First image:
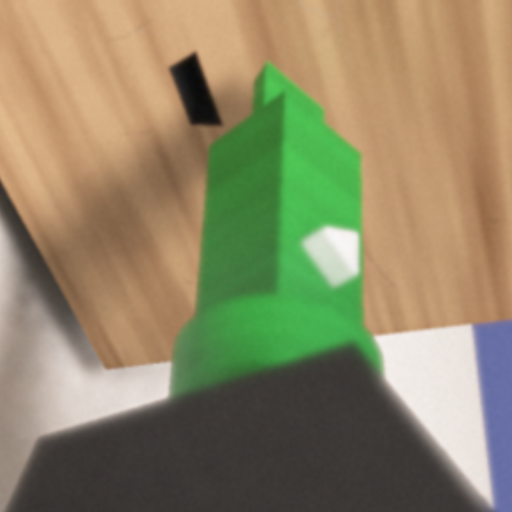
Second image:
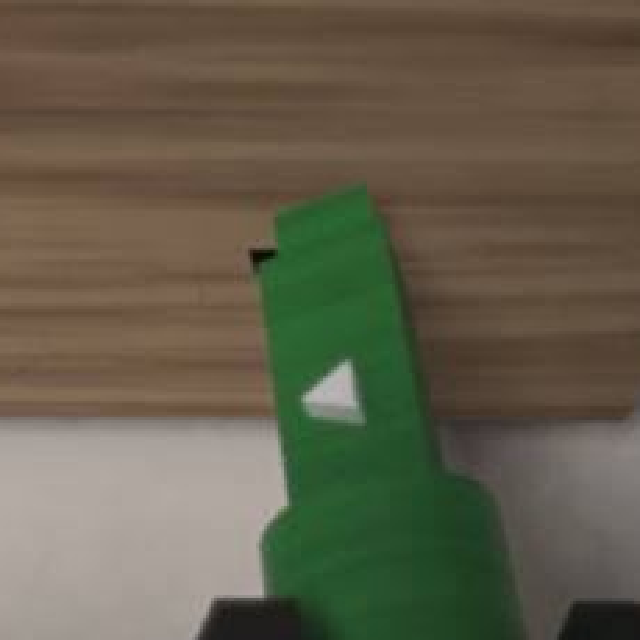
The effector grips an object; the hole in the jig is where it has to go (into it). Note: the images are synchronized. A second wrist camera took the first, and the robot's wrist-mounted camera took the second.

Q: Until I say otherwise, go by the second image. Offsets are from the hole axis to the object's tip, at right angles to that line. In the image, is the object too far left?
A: No
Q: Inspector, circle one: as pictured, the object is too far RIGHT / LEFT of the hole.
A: Right
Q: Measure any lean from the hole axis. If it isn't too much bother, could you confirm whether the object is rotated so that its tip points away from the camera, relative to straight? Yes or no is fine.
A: Yes
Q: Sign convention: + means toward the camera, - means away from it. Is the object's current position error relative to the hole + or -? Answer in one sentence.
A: The error is +.
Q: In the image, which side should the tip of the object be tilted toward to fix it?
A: Right
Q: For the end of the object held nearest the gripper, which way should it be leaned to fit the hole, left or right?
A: left
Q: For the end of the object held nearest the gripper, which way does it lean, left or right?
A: right
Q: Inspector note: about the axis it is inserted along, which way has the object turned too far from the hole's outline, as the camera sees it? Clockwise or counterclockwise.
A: counterclockwise
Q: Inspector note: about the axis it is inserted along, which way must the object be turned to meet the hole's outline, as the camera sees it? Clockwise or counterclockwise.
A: clockwise
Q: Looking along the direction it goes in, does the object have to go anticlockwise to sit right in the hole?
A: No
